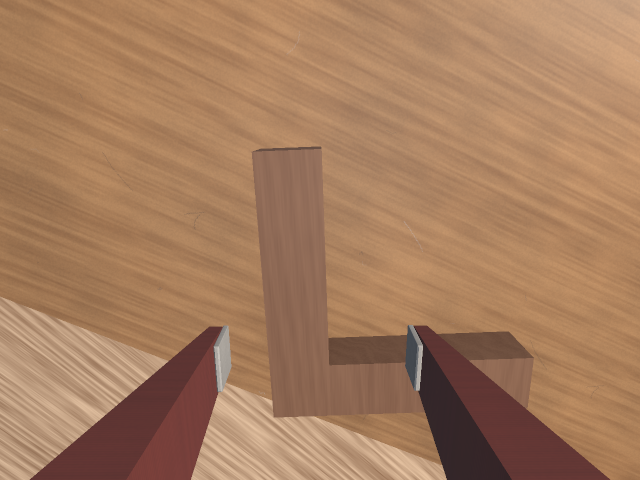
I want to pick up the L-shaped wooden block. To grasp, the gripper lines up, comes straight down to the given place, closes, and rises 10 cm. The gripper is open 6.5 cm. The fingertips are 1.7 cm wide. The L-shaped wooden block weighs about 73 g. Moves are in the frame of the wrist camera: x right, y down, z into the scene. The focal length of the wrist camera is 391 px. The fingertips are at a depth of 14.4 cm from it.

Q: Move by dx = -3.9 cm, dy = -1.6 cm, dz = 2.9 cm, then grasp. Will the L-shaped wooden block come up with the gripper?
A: No.
